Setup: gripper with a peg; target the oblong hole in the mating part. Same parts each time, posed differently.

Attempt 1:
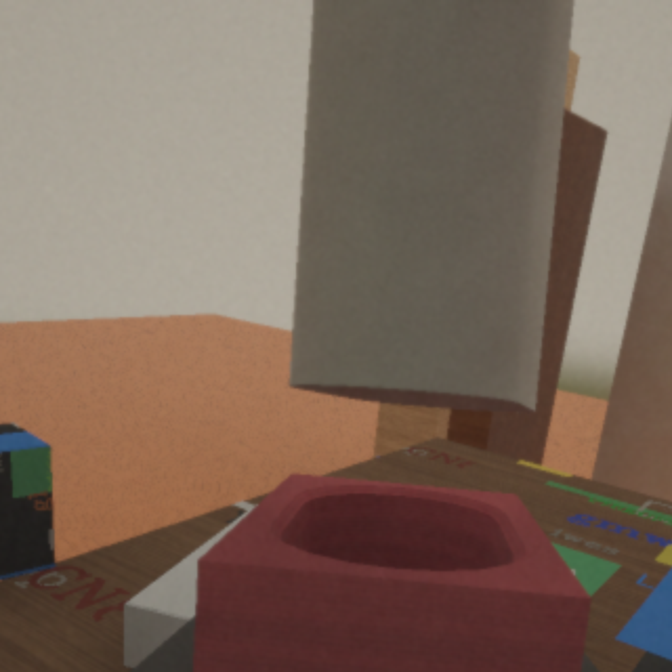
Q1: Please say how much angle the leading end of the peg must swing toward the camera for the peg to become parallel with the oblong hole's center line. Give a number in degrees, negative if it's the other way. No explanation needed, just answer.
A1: -5.5
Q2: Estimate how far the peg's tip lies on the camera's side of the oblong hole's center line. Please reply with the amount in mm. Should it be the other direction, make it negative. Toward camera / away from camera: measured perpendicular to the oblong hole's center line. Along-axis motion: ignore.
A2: 7.1

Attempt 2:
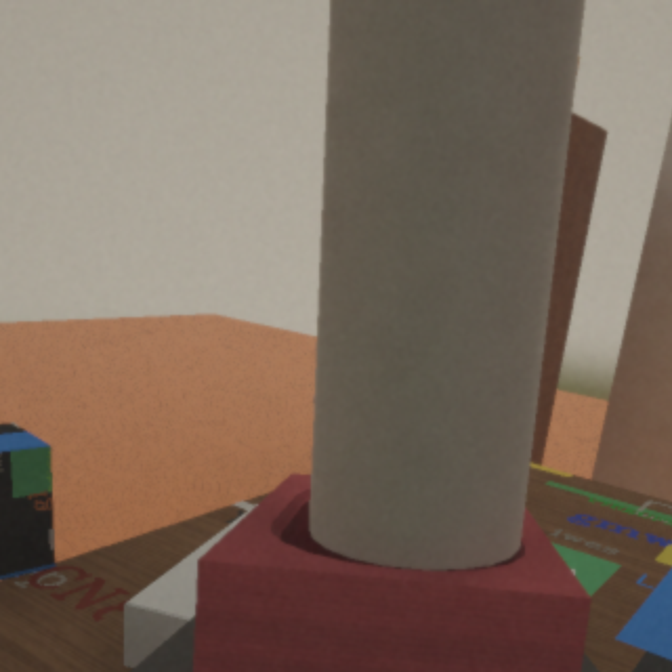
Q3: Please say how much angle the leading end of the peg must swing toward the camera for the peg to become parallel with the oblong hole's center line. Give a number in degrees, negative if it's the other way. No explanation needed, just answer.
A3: 4.6
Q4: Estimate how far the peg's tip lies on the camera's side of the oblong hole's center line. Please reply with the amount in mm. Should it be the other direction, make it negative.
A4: 2.9

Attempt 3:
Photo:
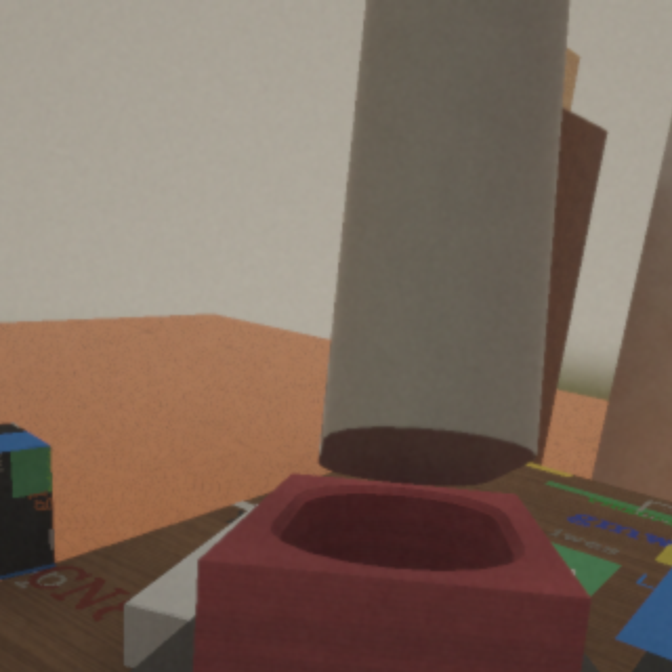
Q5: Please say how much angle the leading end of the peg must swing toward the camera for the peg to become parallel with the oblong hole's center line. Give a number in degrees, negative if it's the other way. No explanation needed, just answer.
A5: -17.2
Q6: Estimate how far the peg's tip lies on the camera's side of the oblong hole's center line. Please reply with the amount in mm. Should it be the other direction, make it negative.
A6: 2.2

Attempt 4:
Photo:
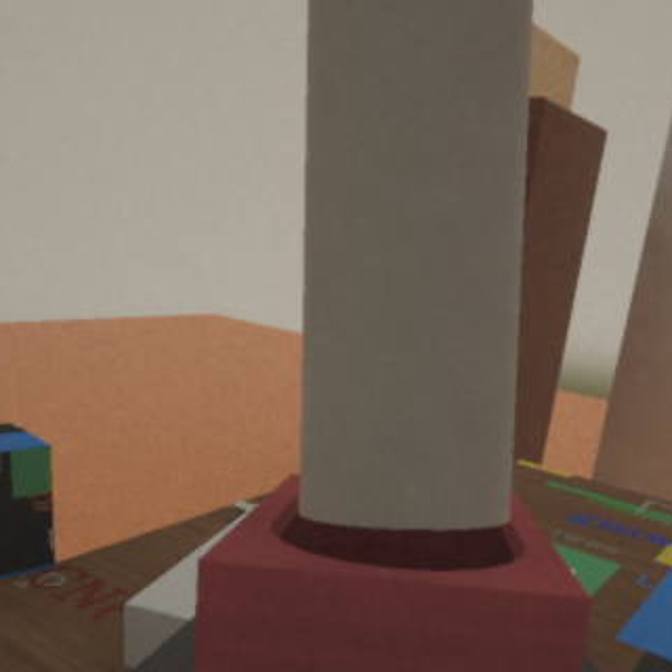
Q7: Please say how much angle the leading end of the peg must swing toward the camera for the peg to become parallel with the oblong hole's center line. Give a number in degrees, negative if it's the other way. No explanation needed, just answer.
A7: -4.8
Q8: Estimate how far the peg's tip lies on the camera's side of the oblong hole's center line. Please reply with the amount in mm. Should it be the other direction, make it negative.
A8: 2.5

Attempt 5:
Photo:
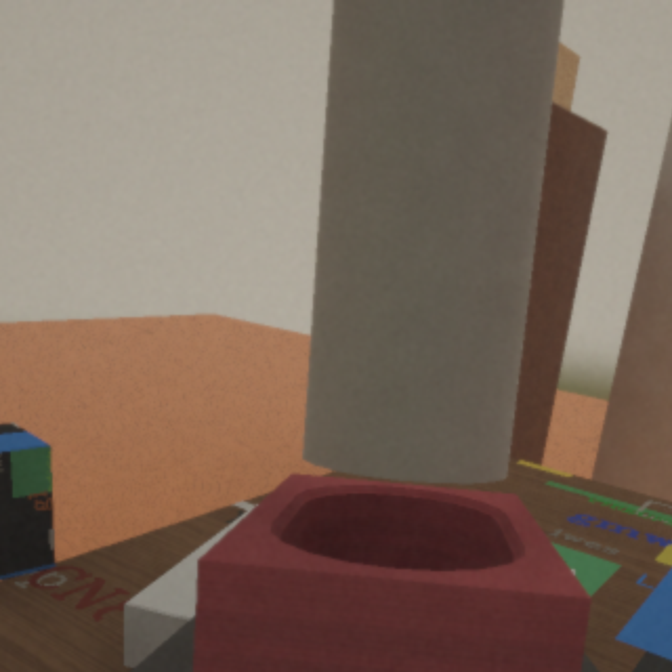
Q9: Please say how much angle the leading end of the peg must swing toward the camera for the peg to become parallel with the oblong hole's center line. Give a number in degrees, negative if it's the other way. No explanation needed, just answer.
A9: 0.0
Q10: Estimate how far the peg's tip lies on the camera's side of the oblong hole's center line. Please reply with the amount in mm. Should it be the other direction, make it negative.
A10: 0.0
